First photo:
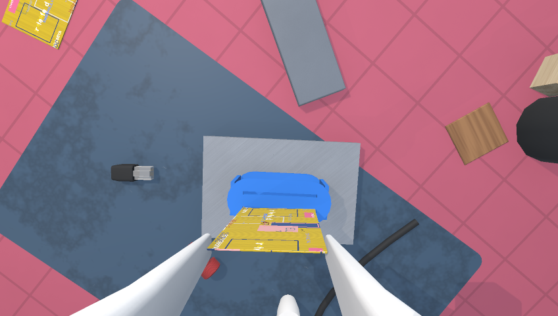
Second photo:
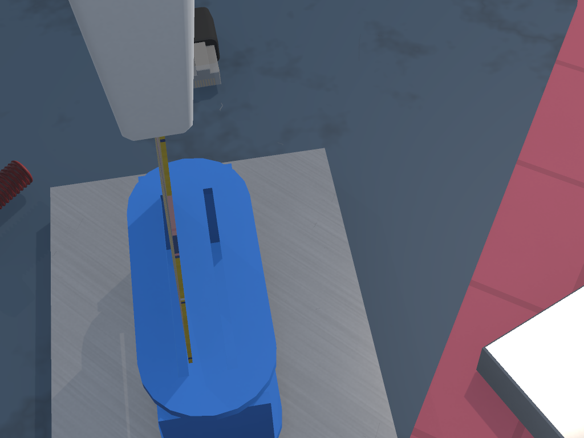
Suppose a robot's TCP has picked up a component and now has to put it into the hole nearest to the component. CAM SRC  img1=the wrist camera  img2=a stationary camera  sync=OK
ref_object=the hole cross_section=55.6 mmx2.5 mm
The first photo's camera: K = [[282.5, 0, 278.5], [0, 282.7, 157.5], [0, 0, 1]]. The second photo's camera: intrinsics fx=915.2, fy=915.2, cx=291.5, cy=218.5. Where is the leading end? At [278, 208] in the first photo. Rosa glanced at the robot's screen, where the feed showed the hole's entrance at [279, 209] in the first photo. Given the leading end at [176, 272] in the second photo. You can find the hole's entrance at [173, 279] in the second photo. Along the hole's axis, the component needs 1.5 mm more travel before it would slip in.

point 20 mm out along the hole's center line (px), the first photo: [279, 217]
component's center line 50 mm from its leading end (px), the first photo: [272, 228]
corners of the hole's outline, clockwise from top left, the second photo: [160, 195], [169, 193], [189, 376], [178, 377]
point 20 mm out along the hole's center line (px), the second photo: [162, 231]
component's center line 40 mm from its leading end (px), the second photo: [161, 161]
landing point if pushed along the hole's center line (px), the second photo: [177, 276]
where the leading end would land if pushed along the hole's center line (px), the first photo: [278, 208]
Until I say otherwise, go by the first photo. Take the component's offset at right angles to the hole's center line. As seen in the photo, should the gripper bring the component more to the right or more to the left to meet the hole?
It should bring it more to the right.
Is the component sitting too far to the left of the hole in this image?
Yes
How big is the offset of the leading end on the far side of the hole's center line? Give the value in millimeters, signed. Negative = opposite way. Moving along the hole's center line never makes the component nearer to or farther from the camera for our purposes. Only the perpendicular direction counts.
-1.0
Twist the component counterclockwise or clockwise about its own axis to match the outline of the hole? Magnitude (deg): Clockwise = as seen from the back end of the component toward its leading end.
clockwise, 2 degrees
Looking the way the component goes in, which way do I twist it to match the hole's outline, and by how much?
Clockwise, 2°
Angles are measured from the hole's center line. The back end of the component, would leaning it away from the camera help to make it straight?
Yes
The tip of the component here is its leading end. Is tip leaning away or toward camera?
away
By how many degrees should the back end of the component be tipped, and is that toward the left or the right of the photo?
3°, toward the right.
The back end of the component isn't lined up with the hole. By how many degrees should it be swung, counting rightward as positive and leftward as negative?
+3°
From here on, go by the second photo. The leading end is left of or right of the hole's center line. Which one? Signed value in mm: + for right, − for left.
1.1
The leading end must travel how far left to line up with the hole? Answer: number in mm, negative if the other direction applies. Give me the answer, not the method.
1.1
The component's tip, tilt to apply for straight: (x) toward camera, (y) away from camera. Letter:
y
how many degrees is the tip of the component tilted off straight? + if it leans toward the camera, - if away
+3°
